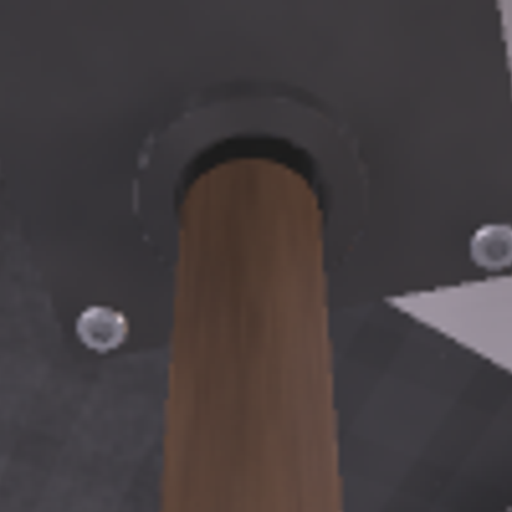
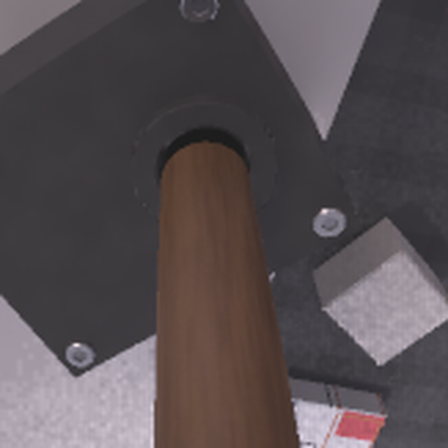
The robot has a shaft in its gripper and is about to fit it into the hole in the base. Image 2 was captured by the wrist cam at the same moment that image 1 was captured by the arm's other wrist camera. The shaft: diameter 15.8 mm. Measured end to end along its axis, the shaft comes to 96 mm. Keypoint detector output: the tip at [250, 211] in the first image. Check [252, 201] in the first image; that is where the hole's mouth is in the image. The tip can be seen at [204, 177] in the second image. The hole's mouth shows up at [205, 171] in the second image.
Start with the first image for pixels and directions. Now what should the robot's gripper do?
It's lined up and straight, so push it straight in.
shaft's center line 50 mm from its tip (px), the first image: [250, 485]
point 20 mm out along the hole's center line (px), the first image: [253, 290]
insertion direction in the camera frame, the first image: [-0.03, -0.68, 0.73]
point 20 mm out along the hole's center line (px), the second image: [208, 215]
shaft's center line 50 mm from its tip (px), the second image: [216, 325]
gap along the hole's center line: 2.8 mm
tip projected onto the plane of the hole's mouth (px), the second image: [204, 172]
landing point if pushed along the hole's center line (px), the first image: [250, 199]
